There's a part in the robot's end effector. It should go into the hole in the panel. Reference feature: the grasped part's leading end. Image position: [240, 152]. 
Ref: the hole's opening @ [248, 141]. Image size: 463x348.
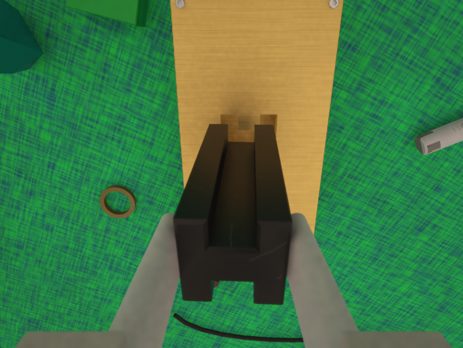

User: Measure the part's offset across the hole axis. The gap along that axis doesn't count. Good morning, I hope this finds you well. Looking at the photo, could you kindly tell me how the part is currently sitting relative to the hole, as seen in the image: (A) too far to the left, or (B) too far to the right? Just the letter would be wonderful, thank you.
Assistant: A
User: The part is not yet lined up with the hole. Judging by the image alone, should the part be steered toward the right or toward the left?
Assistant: Toward the right
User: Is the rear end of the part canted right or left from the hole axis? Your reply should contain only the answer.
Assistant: left
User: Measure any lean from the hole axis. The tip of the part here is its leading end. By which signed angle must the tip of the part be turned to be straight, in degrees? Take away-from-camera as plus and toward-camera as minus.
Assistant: +4°
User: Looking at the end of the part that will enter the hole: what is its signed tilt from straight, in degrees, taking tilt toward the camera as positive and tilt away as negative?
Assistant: 4°
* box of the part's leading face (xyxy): [212, 125, 270, 178]
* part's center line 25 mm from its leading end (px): [239, 173]
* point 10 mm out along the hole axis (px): [249, 146]
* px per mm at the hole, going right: 1.6
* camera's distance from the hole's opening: 19.2 cm
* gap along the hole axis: 21 mm
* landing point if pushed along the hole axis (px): [240, 142]
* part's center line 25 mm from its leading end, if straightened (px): [242, 169]
